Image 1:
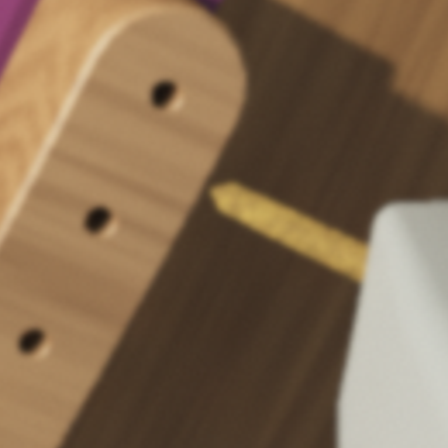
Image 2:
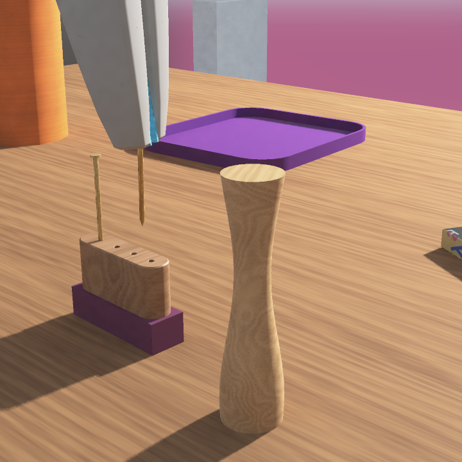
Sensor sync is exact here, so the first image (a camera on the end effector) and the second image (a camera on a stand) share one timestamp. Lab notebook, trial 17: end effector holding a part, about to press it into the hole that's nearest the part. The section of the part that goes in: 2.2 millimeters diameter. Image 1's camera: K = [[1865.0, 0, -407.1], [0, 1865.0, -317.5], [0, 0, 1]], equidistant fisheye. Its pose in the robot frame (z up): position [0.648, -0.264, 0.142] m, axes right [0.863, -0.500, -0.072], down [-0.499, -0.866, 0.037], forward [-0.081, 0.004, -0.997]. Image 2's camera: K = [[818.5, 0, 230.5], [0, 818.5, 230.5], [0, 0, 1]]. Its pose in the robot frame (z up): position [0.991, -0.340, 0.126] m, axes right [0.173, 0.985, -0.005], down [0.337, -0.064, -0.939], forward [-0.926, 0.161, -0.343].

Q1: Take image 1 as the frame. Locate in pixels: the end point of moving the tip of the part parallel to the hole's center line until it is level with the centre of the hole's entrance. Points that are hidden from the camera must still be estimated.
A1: (166, 134)
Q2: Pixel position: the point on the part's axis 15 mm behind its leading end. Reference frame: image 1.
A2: (299, 232)
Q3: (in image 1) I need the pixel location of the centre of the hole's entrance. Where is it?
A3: (166, 95)
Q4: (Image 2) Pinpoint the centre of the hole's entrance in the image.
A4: (151, 260)
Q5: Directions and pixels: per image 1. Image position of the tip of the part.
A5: (212, 189)
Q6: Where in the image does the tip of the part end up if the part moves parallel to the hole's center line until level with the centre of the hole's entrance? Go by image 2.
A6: (143, 260)
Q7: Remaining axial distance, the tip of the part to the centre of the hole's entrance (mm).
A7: 15.8 mm
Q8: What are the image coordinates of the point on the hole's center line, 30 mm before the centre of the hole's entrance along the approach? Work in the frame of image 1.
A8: (263, 205)
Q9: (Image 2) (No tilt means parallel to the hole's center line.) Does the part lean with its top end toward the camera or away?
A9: toward
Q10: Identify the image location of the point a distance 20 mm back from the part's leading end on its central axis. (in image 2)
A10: (141, 184)
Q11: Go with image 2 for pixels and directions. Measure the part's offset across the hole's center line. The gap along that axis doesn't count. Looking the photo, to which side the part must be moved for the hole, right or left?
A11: Right
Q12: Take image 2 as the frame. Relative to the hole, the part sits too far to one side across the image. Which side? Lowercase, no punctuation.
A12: left
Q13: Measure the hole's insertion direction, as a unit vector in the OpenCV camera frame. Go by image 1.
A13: [0.07, -0.04, 1.00]
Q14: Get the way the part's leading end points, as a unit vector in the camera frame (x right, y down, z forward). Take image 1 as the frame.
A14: [-0.09, 0.06, 0.99]
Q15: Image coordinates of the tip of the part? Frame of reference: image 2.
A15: (142, 225)
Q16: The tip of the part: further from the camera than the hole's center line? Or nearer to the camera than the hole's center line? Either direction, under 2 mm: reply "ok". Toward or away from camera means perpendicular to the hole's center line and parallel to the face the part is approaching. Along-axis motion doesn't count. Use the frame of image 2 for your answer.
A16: ok
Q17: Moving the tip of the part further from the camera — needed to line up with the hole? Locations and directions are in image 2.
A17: no
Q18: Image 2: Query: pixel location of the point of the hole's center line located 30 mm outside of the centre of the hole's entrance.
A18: (148, 194)
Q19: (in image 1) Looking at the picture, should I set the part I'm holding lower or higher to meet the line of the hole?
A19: higher
